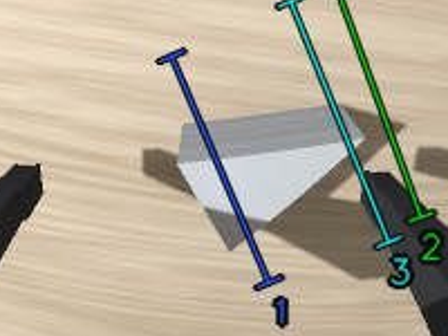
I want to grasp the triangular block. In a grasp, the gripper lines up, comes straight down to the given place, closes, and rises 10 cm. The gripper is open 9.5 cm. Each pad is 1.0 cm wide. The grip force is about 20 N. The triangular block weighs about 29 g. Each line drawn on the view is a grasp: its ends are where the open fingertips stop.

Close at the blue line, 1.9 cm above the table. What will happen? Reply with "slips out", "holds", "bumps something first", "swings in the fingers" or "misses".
holds
